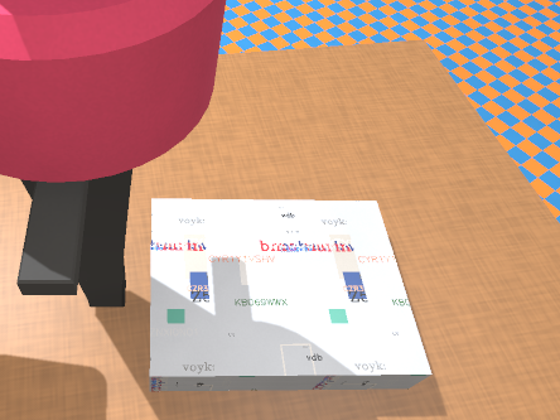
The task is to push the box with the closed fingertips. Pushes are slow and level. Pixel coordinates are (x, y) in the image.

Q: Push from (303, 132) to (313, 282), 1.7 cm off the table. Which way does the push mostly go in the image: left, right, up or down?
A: down

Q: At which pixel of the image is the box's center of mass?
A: (272, 288)

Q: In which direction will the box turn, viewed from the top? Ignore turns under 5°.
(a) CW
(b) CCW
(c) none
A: a
